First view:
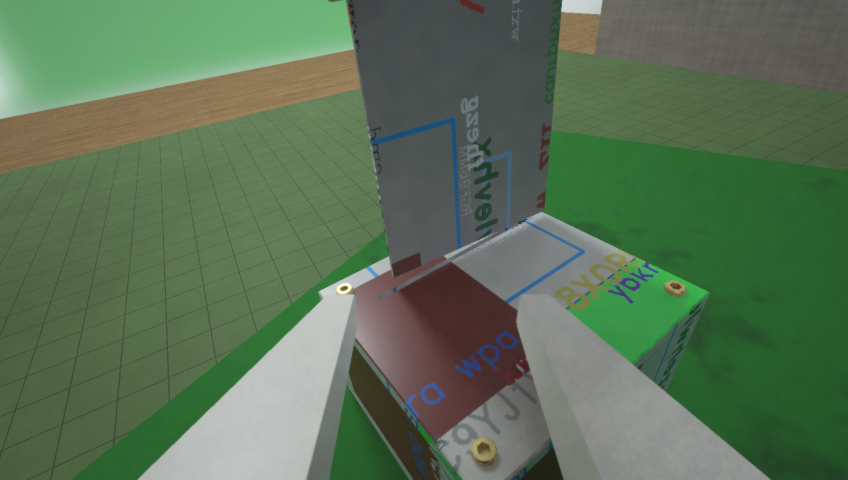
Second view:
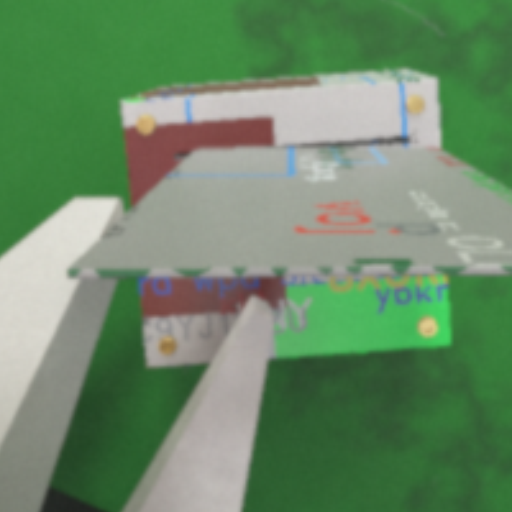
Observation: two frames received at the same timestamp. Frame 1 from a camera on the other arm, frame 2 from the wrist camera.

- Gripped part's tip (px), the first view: x=475, y=241
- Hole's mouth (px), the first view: x=459, y=254
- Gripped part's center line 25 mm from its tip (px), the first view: x=473, y=159
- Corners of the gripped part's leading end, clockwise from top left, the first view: x=396, y=274, x=538, y=211, x=541, y=212, x=398, y=276
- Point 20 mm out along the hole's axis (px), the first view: x=457, y=193
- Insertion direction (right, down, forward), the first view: [0.09, 0.82, 0.57]
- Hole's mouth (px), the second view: x=292, y=147
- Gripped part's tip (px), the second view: x=317, y=149
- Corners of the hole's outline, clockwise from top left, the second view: x=177, y=152, x=407, y=136, x=407, y=142, x=177, y=159
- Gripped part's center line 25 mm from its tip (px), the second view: x=322, y=166
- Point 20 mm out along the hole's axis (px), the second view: x=291, y=164
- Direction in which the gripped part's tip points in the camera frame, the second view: [-0.03, -0.06, 1.00]
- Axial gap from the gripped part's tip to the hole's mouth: 2.1 mm
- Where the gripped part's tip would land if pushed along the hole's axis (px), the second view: x=316, y=147
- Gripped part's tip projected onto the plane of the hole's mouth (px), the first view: x=475, y=246
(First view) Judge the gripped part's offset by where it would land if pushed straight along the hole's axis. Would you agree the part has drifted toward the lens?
No
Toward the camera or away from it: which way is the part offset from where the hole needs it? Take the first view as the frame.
Away
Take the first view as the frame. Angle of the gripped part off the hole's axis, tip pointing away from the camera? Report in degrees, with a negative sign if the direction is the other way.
-2
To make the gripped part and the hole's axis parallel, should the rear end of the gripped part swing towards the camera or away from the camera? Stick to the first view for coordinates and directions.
Towards
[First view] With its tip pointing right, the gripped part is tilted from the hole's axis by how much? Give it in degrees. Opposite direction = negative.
0
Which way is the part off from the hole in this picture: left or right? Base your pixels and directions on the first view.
right
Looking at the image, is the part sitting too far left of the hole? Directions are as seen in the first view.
No
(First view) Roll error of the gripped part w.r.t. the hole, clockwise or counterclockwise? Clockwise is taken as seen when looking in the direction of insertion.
Clockwise
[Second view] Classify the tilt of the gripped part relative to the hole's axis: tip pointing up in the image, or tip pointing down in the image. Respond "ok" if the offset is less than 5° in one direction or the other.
ok
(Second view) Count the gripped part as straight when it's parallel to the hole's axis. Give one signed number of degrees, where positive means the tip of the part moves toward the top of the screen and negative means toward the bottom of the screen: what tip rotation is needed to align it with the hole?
2
